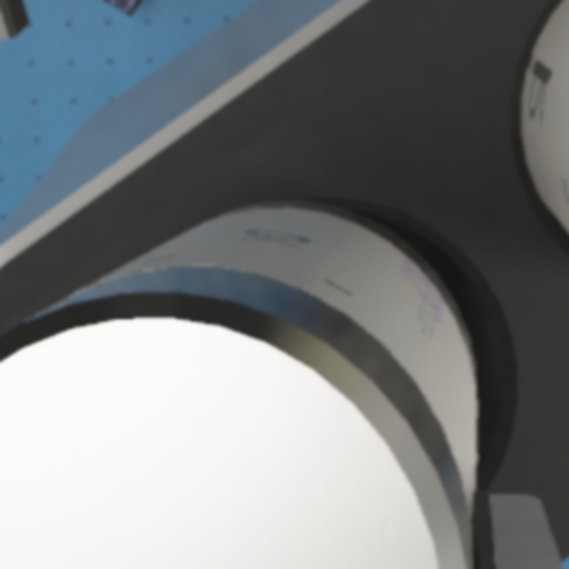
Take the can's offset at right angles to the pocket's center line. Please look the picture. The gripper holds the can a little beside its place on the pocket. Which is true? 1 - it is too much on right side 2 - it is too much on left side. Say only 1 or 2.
2

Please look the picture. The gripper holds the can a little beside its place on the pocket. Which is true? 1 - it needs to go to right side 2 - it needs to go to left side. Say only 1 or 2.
1

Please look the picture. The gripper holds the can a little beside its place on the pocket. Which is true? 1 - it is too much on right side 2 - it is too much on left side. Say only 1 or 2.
2

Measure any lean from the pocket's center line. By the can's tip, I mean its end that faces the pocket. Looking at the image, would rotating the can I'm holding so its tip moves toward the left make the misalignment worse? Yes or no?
No

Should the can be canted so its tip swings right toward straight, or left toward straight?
Left

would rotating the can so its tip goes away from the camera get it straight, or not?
no

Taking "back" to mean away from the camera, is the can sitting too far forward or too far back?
too far forward

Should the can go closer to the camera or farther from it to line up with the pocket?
Farther
